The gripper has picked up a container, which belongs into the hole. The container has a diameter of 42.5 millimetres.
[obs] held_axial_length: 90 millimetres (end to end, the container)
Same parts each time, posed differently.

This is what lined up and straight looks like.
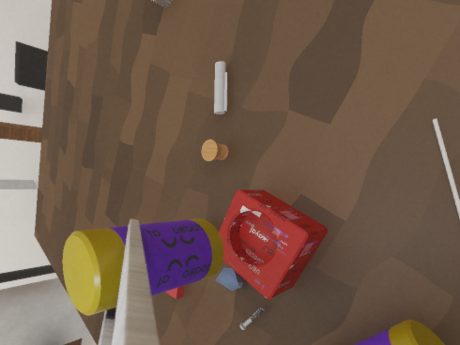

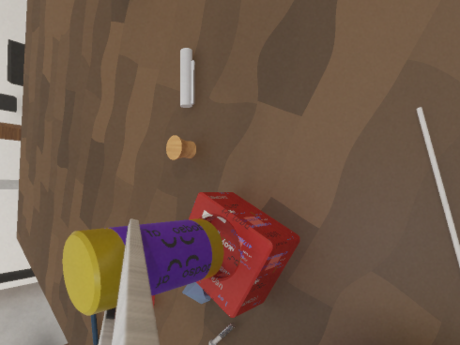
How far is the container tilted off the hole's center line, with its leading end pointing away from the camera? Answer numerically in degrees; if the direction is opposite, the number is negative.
0

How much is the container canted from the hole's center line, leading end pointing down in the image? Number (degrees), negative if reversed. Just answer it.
0

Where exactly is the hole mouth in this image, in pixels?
[212, 247]

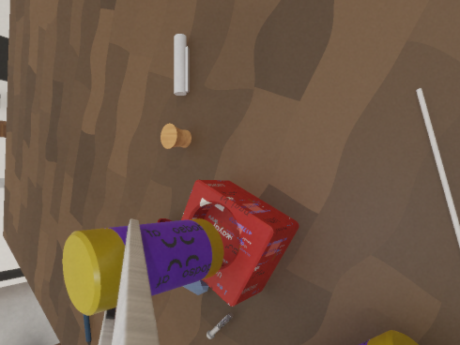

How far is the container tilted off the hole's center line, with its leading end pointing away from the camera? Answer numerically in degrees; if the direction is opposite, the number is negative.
-2

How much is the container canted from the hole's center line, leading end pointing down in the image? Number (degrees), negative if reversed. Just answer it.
+1

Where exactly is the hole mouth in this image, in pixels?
[211, 235]
